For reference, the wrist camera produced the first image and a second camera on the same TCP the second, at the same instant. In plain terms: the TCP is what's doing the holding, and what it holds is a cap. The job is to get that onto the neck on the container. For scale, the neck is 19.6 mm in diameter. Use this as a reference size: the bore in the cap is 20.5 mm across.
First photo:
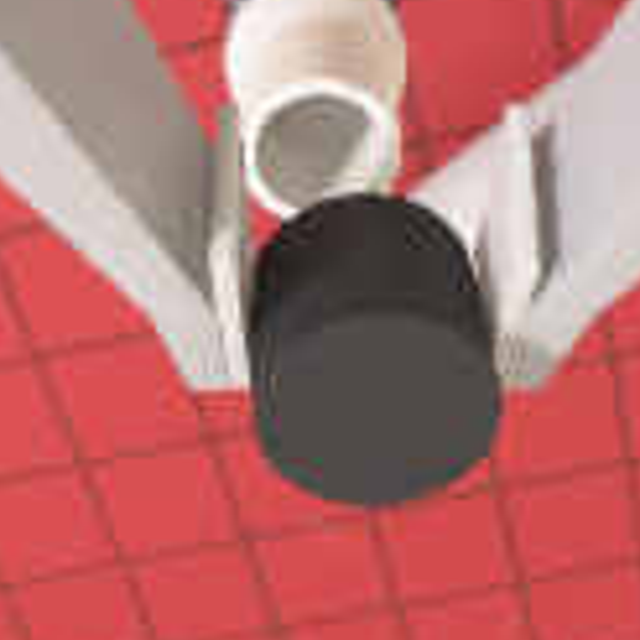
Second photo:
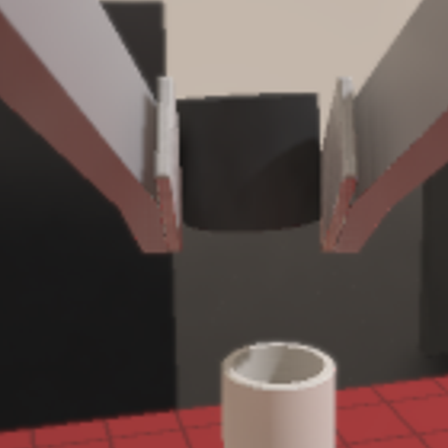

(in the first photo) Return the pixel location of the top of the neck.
[320, 155]
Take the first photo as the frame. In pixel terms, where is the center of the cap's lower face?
[362, 286]
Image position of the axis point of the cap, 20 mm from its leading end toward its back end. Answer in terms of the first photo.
[377, 409]
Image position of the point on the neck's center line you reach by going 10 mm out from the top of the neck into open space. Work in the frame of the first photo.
[322, 193]
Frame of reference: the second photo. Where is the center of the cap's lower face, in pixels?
[252, 219]
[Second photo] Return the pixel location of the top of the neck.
[278, 363]
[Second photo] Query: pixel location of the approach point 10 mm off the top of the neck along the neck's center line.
[277, 309]
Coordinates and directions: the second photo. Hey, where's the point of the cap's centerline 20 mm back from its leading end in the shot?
[247, 101]
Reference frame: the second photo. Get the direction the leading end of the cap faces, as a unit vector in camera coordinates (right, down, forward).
[0.05, 0.99, 0.14]
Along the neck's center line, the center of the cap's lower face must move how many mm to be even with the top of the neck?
25.0 mm
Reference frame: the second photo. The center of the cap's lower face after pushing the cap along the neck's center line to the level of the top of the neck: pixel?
[254, 356]
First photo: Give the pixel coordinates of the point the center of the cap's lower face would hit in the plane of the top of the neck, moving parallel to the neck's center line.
[353, 179]
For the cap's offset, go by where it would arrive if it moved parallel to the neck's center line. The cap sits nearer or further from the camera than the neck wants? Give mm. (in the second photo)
Further, 3.1 mm.
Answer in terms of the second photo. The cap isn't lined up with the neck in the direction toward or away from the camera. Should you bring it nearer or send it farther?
Nearer
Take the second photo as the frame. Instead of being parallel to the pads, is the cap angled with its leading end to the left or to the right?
right
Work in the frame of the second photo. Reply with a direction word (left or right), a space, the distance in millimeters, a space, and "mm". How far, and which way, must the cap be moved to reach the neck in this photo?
right 4.1 mm
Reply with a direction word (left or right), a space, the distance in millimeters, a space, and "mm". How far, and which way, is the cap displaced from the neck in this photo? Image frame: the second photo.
left 4.1 mm
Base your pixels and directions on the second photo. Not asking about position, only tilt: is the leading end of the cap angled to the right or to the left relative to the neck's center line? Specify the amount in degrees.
right, 2 degrees
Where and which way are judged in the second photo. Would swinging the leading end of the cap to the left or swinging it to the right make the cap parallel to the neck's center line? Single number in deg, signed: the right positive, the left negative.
-2
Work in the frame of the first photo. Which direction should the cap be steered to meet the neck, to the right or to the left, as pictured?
It should be steered to the left.
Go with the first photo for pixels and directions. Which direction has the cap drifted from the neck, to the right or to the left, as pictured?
It has drifted to the right.
